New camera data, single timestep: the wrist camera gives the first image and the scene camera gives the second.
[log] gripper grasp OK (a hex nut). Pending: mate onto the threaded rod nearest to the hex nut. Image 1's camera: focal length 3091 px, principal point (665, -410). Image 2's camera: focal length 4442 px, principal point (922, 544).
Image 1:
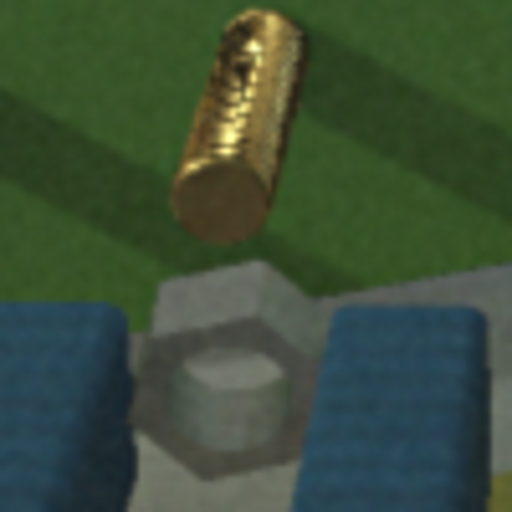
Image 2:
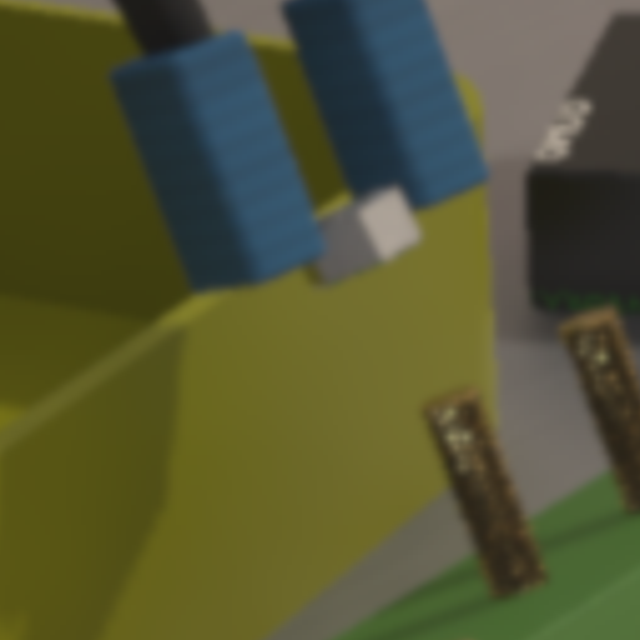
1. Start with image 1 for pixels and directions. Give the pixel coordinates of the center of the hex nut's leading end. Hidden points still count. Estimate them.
(236, 339)

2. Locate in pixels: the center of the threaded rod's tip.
(220, 202)

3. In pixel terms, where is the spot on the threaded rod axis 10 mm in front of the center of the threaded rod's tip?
(192, 297)

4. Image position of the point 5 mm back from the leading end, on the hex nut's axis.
(229, 398)

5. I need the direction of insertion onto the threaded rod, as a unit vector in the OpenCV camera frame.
[0.02, -0.33, 0.94]

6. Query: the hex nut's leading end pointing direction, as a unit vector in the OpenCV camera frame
[-0.05, -0.39, 0.92]

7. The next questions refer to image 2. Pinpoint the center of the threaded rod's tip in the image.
(448, 396)

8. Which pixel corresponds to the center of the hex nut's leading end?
(367, 264)

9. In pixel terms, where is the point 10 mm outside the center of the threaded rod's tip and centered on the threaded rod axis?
(409, 293)

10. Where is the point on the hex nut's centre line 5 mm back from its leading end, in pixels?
(342, 213)

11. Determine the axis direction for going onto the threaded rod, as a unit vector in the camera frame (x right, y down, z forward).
[0.32, 0.92, 0.23]

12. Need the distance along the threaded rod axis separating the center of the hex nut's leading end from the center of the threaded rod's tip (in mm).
14.0

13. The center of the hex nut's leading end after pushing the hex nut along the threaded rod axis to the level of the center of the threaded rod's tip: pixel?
(422, 409)

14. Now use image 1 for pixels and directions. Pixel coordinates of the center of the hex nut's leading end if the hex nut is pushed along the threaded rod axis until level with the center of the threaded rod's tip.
(272, 204)

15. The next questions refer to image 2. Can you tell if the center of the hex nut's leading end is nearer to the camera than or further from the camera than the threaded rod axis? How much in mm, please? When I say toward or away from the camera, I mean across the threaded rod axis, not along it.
1.6 mm nearer

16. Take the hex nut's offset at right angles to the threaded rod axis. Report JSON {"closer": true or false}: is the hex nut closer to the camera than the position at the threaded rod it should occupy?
{"closer": true}

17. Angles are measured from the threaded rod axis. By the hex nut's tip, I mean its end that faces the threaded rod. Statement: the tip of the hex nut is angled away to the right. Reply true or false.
true

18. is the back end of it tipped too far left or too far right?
left
